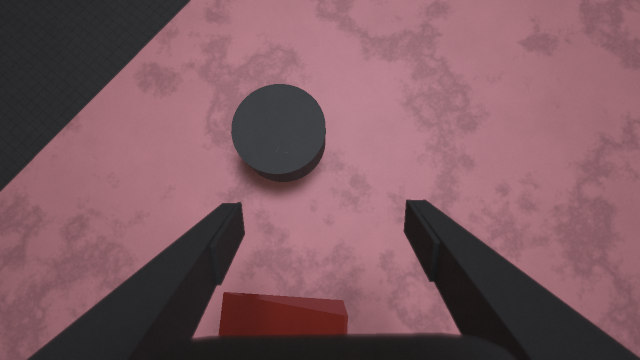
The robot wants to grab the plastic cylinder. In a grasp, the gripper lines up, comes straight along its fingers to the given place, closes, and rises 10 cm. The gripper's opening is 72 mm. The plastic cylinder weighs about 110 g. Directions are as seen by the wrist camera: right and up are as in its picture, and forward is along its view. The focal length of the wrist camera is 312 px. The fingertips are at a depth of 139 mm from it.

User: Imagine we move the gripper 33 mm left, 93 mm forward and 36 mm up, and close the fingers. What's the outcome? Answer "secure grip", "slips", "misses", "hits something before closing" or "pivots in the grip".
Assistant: secure grip

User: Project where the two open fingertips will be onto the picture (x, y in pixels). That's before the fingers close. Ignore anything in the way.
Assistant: [230, 154] and [326, 152]

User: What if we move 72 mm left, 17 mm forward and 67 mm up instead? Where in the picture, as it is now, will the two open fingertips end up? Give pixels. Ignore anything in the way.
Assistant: [108, 80] and [251, 77]

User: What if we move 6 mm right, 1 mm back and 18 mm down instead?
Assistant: [255, 259] and [417, 257]

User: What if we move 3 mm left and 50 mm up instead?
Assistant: [237, 107] and [398, 104]

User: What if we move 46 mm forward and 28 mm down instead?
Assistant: [262, 256] and [383, 254]
